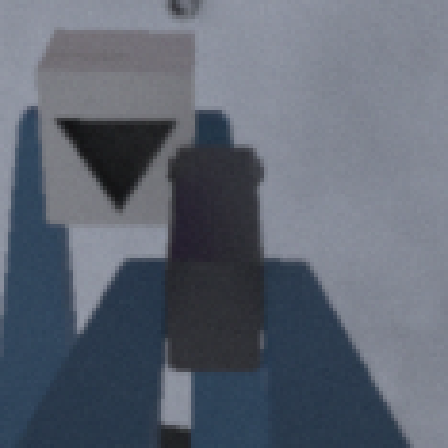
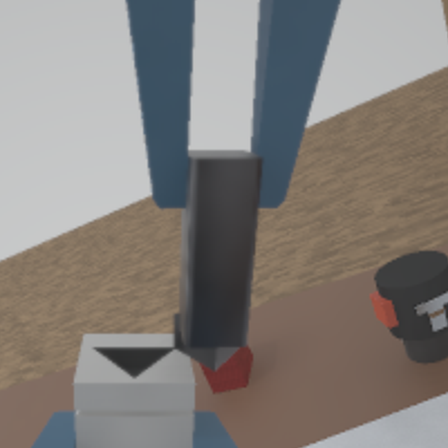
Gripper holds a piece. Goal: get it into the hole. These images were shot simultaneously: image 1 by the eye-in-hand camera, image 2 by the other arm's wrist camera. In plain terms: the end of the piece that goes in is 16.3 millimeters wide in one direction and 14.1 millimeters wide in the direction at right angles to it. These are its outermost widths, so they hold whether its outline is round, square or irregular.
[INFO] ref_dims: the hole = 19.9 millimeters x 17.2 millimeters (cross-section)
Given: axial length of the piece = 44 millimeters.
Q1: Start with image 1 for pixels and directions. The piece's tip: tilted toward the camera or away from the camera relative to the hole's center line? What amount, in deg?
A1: 0°
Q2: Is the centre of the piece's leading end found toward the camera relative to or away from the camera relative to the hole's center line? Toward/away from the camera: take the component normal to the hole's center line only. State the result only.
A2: away
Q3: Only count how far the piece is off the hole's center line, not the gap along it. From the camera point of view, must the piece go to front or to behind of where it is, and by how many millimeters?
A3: To front, 2 mm
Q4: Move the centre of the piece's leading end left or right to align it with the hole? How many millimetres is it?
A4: left, 18 mm
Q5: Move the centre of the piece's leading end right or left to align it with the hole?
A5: left
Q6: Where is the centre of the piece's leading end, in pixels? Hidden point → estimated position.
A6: (215, 180)
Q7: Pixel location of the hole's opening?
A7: (117, 152)
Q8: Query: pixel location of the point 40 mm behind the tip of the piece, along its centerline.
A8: (214, 302)
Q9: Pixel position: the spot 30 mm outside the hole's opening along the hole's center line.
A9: (100, 234)
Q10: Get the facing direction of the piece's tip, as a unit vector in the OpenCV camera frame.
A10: [-0.01, -0.50, 0.87]
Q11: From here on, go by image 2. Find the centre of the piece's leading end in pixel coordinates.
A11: (209, 355)
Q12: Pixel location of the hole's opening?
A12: (134, 356)
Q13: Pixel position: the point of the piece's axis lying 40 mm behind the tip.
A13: (220, 175)
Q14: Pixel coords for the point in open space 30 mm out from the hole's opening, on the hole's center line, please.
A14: (134, 230)
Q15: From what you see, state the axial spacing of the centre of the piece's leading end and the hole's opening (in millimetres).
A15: 2 mm
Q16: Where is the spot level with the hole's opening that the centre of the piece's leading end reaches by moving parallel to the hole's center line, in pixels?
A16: (209, 363)
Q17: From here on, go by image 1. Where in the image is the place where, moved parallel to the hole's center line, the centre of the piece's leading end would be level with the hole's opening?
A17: (215, 175)
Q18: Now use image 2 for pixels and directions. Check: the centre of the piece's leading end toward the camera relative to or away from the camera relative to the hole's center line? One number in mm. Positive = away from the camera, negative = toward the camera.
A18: -3
